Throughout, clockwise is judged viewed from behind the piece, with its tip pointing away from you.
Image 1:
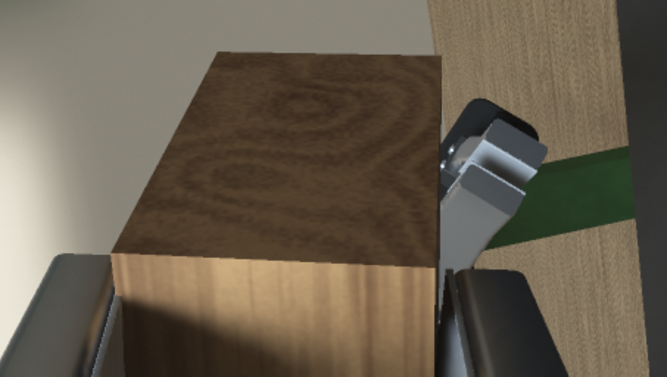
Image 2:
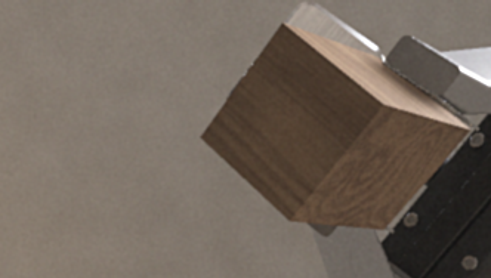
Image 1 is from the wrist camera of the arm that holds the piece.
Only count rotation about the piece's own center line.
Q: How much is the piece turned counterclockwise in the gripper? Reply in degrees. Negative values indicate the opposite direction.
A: 4
